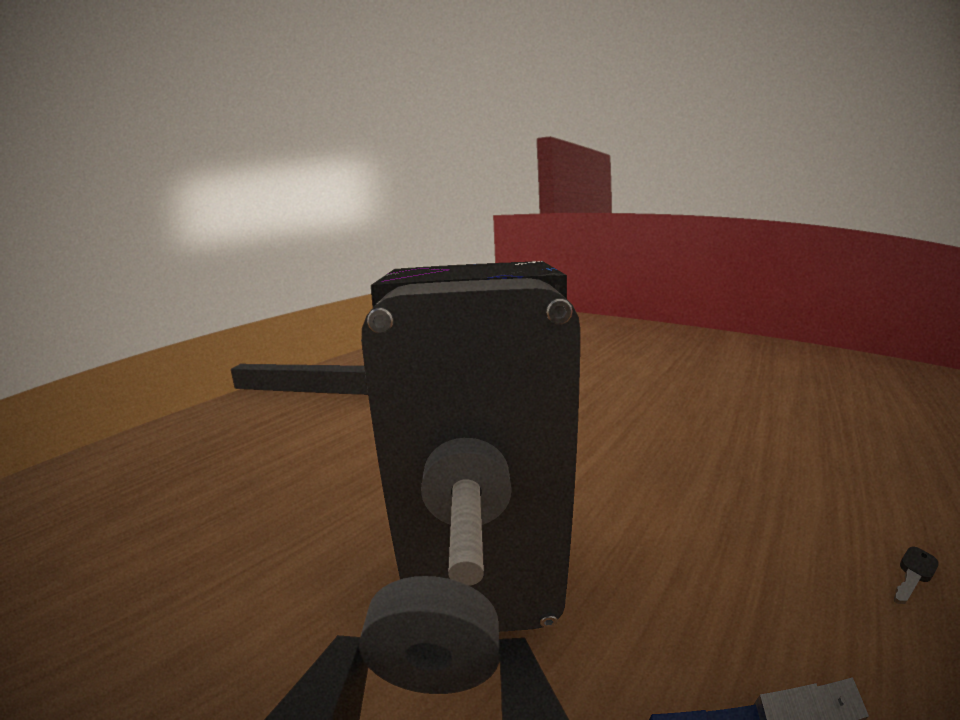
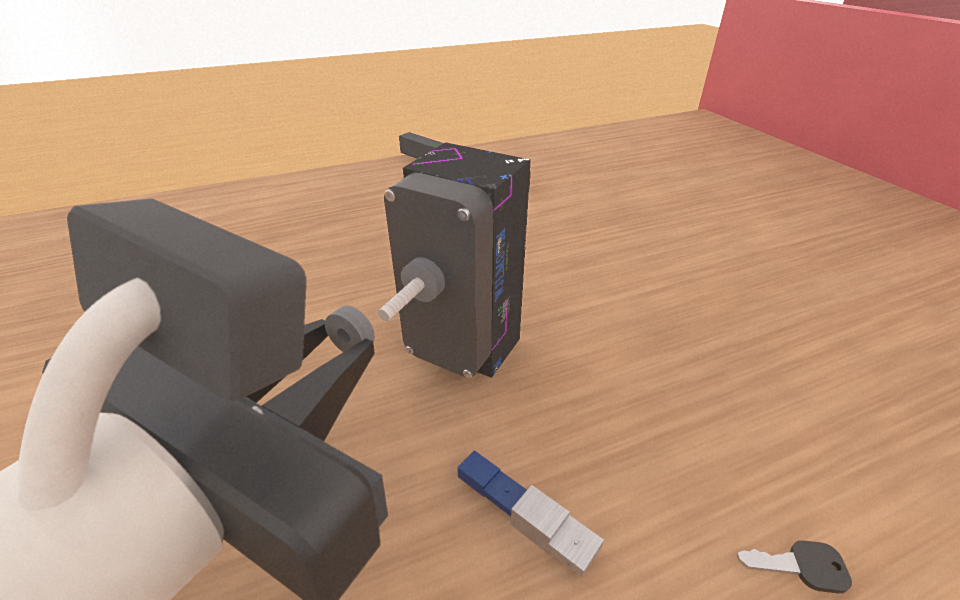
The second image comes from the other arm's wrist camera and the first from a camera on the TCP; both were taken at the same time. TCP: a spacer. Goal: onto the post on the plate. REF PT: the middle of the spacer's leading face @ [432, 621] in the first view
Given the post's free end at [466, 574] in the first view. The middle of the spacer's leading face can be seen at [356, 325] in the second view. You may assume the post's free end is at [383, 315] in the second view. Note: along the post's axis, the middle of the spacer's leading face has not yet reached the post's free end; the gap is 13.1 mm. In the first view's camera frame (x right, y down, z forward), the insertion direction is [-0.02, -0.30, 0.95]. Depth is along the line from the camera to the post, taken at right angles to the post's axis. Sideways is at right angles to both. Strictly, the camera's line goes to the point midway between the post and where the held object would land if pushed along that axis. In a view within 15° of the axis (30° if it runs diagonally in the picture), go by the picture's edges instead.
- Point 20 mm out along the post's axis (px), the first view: [466, 654]
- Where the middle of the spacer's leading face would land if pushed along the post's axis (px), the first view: [436, 571]
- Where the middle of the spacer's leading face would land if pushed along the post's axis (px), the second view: [373, 310]
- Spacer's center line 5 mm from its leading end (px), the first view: [430, 642]
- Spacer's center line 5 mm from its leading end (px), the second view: [348, 331]
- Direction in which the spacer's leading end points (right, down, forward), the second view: [0.50, -0.49, 0.71]
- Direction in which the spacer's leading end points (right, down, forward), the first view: [0.00, -0.25, 0.97]
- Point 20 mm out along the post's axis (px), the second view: [356, 340]

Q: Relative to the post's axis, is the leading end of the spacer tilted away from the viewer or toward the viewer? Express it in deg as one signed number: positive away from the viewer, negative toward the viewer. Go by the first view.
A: 3

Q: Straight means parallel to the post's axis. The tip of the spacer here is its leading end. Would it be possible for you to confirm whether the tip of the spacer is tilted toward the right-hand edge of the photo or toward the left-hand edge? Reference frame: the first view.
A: It is tilted toward the right-hand edge.

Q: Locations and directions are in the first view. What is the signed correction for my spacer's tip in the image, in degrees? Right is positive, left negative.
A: -2°
